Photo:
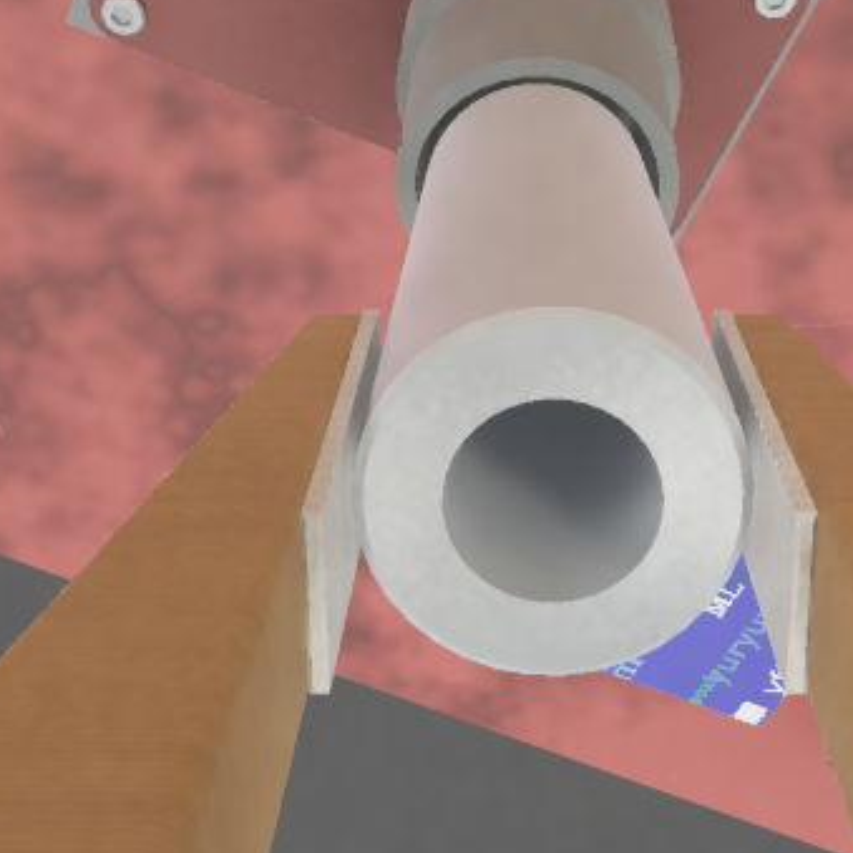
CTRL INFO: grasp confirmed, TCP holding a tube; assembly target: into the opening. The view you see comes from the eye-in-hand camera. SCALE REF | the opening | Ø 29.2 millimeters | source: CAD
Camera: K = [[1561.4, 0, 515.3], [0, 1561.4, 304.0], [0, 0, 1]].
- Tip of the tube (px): (536,193)
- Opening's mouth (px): (537,188)
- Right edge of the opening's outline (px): (659,189)
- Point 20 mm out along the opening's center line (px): (536,276)
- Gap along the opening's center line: 3.7 mm
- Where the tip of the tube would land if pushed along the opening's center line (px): (536,178)
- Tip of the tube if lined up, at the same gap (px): (536,203)
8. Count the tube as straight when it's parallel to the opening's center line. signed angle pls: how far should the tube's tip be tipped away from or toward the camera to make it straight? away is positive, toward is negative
-16°
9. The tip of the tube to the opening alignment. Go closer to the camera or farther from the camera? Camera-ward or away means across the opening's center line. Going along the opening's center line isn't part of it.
Farther
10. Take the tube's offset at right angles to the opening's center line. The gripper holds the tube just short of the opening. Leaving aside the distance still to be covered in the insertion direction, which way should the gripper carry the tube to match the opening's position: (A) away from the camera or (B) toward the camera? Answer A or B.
A
